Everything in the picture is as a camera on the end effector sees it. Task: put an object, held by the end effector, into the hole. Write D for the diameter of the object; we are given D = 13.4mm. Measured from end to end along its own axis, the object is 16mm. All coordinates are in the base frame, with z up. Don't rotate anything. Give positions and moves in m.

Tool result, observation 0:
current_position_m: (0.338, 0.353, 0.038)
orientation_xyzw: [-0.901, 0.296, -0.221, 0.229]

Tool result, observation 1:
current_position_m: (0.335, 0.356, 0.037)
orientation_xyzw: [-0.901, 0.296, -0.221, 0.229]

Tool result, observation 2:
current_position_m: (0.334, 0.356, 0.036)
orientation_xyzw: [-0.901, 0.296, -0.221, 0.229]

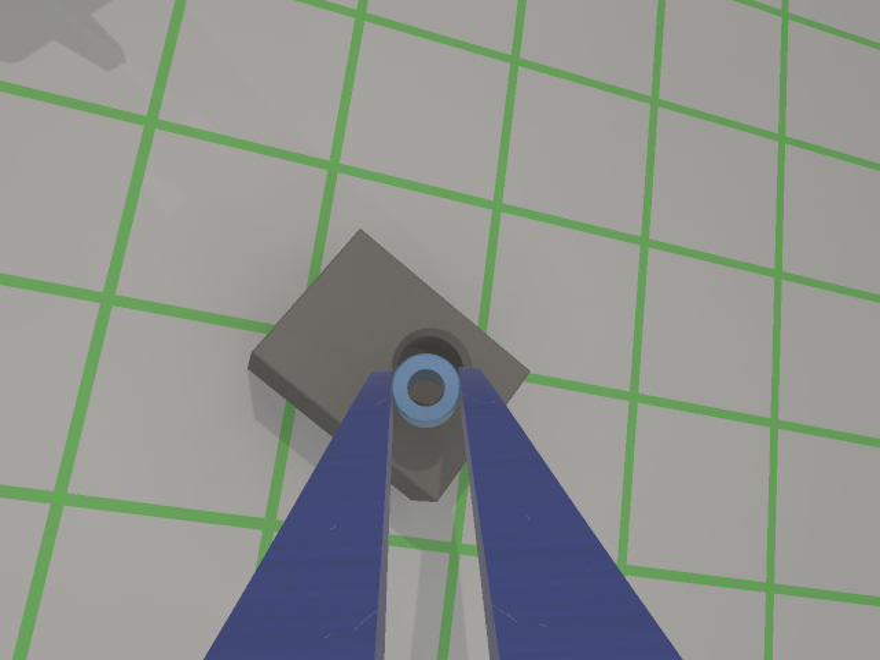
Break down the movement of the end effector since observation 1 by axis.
(-0.001, 0.000, -0.001)
